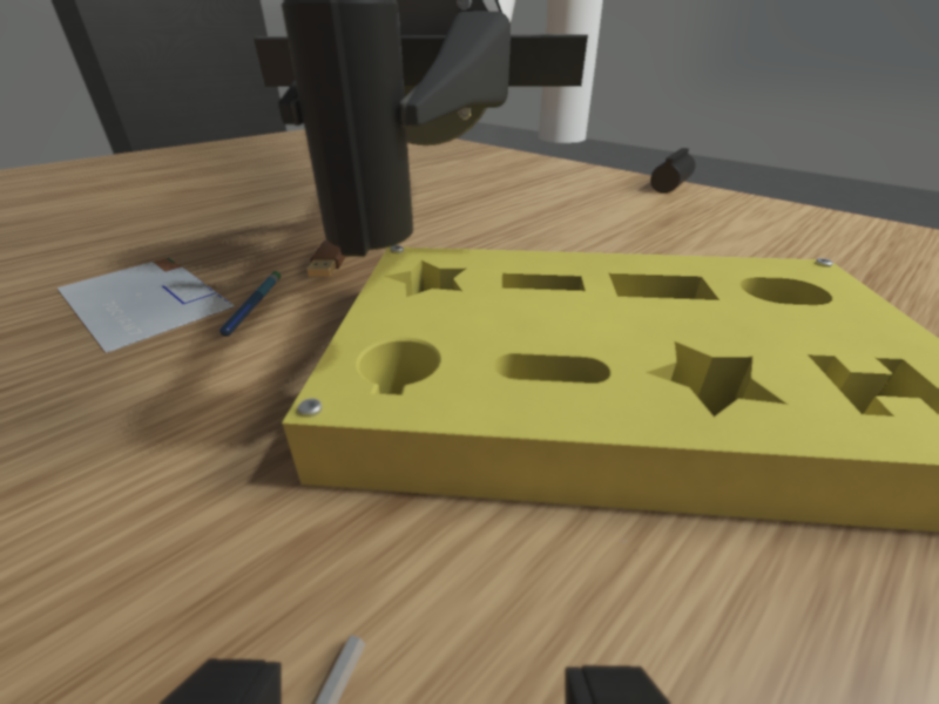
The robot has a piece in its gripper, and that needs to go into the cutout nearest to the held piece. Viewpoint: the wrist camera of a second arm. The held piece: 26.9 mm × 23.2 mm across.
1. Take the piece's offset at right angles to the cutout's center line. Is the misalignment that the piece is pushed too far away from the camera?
Yes
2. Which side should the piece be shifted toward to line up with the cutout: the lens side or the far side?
the lens side
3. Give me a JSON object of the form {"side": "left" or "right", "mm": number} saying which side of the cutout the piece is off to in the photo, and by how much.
{"side": "left", "mm": 4.1}
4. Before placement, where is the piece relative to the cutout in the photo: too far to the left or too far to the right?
It's too far to the left.
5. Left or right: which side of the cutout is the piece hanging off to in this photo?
left
